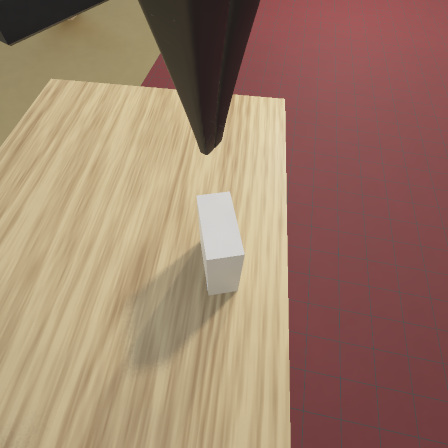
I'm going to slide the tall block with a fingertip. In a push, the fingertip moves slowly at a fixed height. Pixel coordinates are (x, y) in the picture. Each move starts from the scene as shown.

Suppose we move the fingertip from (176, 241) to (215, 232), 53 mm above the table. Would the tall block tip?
Yes

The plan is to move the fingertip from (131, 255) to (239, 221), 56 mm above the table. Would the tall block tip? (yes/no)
yes

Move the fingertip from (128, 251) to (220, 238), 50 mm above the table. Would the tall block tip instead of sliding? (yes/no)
yes

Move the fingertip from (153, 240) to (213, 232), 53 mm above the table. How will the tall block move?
It starts to tip over.
